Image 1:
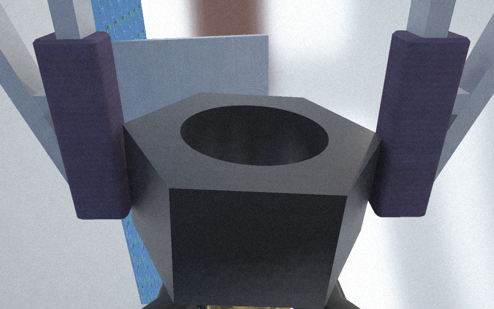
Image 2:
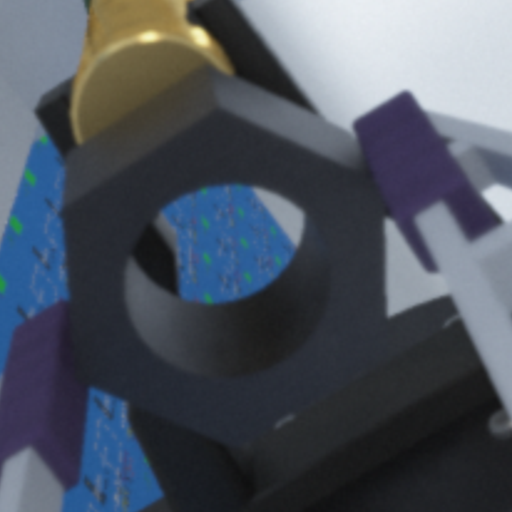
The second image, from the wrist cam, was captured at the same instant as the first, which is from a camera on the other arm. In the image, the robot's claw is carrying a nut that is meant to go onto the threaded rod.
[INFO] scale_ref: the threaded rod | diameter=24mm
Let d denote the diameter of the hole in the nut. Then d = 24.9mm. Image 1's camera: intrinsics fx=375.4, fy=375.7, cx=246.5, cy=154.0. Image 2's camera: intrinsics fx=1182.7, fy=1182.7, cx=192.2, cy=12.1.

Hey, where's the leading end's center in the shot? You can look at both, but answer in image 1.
(247,227)
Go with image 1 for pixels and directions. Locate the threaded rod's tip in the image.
(250,197)
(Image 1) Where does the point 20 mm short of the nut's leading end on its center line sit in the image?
(254,132)
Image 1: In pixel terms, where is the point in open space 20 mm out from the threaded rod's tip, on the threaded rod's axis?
(253,117)
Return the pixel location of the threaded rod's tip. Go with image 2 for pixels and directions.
(156,116)
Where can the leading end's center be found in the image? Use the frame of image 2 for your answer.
(213,218)
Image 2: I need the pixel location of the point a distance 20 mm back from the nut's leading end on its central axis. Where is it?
(228,282)
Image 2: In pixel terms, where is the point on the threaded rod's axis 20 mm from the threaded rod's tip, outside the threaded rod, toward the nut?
(158,168)
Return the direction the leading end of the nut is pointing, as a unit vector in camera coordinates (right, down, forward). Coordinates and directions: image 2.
[-0.07, -0.21, 0.97]
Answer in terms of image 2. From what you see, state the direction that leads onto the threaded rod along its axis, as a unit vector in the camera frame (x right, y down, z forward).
[-0.04, -0.23, 0.97]
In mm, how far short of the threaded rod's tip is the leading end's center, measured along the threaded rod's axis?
4 mm
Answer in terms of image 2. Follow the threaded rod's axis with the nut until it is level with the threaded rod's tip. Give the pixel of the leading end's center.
(212,208)
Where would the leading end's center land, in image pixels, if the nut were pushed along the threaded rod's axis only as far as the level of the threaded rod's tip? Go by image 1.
(247,241)
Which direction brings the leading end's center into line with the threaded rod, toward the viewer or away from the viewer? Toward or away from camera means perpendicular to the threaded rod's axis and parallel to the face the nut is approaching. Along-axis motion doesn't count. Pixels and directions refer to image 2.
toward
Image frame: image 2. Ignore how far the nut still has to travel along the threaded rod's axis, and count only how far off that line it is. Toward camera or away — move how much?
14 mm toward the camera.
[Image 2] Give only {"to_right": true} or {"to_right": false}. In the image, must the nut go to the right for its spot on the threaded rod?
{"to_right": false}
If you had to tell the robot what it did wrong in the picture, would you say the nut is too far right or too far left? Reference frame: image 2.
I'd say it's too far right.
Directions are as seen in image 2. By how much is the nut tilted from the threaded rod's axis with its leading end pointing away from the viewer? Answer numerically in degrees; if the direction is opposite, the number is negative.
+1
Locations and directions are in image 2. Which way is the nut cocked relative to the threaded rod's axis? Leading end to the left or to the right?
left
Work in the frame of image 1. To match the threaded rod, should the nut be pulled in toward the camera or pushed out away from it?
Pushed out
